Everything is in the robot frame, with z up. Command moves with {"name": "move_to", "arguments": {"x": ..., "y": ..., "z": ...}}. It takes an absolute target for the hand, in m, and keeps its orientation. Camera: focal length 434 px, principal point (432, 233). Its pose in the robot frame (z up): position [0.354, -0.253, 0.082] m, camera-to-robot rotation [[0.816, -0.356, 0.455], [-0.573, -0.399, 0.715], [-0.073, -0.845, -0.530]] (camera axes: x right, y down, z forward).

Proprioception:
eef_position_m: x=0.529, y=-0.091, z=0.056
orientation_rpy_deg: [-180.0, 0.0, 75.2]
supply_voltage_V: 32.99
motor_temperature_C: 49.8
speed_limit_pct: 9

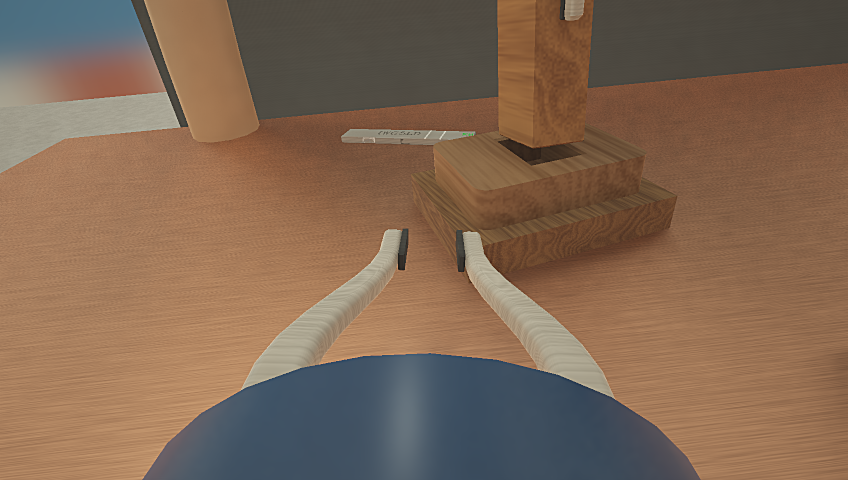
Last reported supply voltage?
32.99 V
